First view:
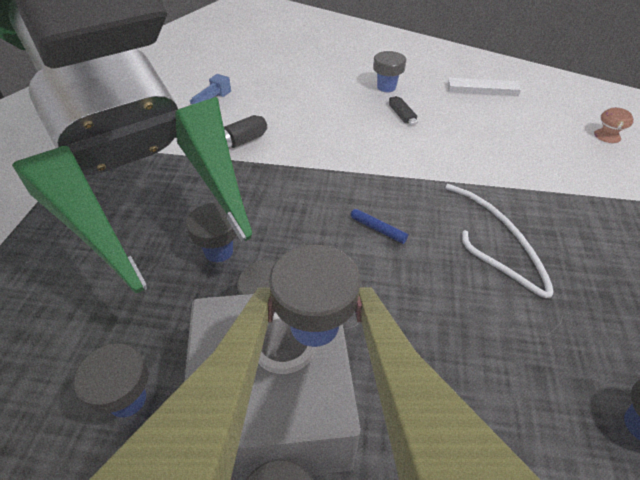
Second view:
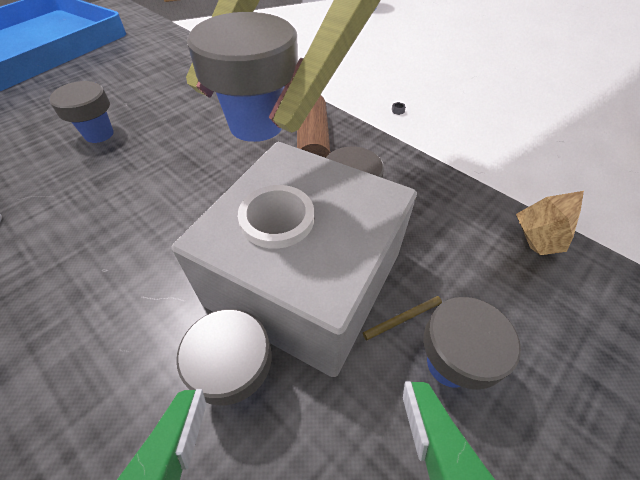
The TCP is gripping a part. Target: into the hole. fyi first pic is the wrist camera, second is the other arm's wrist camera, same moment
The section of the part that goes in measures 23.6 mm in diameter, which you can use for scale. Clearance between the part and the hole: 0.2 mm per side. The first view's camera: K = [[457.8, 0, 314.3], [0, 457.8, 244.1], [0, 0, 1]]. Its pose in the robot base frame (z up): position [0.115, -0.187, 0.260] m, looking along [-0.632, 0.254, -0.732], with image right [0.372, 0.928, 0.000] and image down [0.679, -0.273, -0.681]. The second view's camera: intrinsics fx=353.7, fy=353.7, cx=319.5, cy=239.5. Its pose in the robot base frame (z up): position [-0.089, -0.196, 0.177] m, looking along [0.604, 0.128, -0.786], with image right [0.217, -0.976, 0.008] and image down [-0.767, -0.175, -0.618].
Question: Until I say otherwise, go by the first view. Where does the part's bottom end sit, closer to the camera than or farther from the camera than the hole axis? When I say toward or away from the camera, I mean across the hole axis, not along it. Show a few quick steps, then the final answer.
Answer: The first view: lower end at (314, 325), hole at (283, 339)
The second view: lower end at (256, 125), hole at (276, 211)
Let g be the gap along the axis, d the offset away from the first view's camera, and s the offset to the right in the first view
s ≈ 14.0 mm
In the first view it looks 4.0 mm out along the axis: 0.52 g + 0.85 d - 0.05 s = 4.0
In the second view it looks 32.5 mm out along the axis: 0.68 g - 0.56 d + 0.47 s = 32.5
Solving: g = 28.4 mm, d = -11.8 mm
Answer: closer
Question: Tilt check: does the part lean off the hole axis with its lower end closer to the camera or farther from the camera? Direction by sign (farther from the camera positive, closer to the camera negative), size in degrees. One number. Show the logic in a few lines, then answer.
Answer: If it were straight, the part would be seen about 33° from end-on
It's seen about 33° from end-on
Its top leans 33 - 33 = 0°
Answer: 0
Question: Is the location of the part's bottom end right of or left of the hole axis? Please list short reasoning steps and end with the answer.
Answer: Lower end at (314, 325), hole at (283, 339)
Gap along the axis ≈ 28.2 mm
Pushed straight in, it lands at (314, 359)
Its miss has a component of 30.1 px right
Scale that way ≈ 2.15 px/mm
Offset = 30.1 / 2.15 = 14.0 mm
Answer: right
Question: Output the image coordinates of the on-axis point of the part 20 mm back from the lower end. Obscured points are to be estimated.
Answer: (314, 296)
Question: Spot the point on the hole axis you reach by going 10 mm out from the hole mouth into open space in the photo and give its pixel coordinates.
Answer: (282, 327)
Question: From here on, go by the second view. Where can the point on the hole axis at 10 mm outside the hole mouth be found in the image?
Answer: (273, 193)
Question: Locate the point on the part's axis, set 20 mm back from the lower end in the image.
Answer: (248, 72)
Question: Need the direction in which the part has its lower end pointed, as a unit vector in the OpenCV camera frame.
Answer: [-0.01, 0.62, 0.79]
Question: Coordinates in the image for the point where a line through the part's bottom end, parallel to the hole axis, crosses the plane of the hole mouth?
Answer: (265, 181)
